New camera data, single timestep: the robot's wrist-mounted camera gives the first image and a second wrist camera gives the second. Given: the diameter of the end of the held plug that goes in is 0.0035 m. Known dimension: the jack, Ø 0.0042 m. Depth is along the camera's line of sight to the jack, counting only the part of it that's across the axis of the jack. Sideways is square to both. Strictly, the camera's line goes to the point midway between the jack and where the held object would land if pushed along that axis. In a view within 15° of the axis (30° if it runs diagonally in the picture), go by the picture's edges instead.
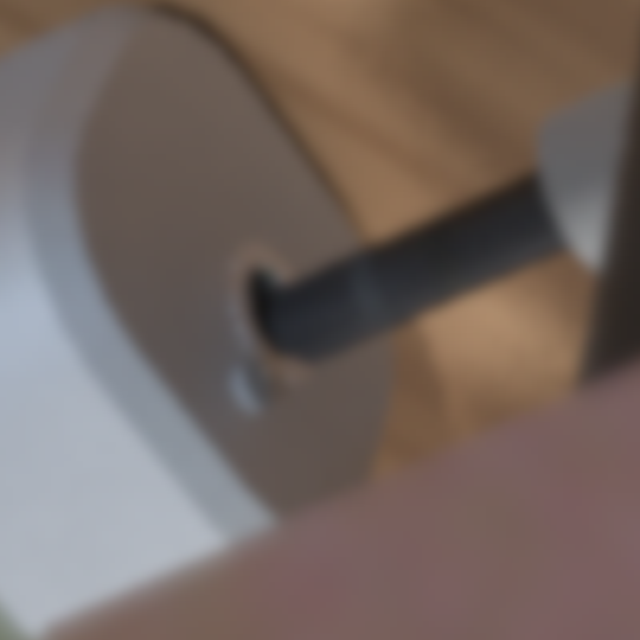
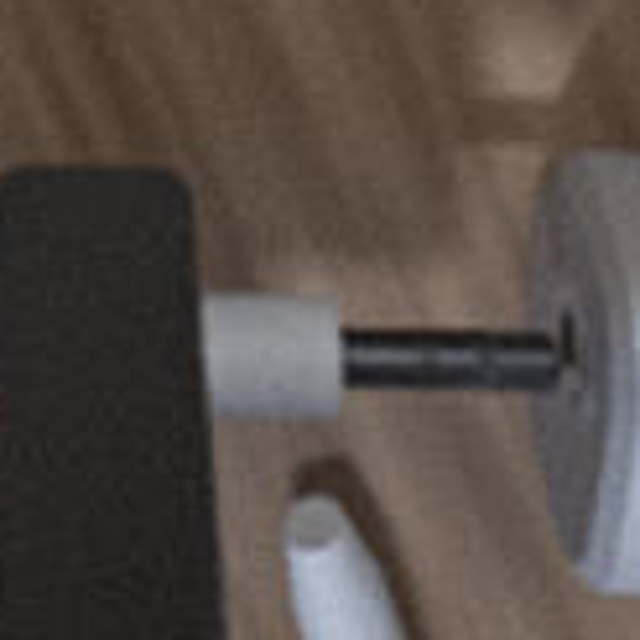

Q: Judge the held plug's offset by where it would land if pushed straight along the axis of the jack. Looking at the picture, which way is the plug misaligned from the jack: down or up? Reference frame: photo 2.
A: Down
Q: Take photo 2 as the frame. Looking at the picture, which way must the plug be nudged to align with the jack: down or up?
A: Up
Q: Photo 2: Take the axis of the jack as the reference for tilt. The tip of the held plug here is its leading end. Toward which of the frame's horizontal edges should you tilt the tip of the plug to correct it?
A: Toward the bottom edge
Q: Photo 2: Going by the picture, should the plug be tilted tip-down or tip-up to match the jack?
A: tip-down
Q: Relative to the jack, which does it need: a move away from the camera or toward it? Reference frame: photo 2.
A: away
